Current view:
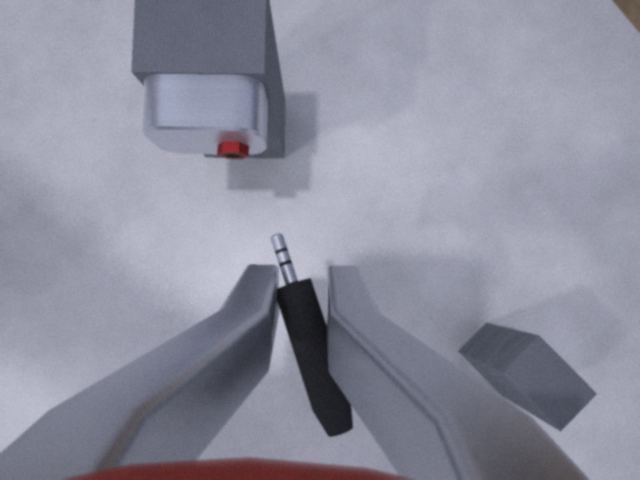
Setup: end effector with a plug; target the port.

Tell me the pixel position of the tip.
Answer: (276, 234)
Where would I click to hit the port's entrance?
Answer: (233, 155)
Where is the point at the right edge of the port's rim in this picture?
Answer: (239, 156)
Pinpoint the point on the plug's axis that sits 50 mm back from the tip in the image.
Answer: (337, 420)
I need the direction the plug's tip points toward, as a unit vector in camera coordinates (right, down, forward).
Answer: [-0.32, -0.93, 0.16]
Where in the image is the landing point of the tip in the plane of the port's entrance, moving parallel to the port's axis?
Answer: (278, 135)
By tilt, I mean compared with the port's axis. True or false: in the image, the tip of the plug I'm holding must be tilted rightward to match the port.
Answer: True
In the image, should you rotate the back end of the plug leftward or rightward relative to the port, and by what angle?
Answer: Leftward, 19°
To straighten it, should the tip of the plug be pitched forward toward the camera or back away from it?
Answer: The tip should be pitched forward toward the camera.
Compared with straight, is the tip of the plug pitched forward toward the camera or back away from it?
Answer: The tip is pitched back away from the camera.
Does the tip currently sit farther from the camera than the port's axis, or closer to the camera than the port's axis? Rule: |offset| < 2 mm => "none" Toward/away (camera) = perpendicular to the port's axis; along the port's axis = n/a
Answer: Closer
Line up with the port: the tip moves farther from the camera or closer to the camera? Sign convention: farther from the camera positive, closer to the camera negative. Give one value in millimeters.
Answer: +23.9
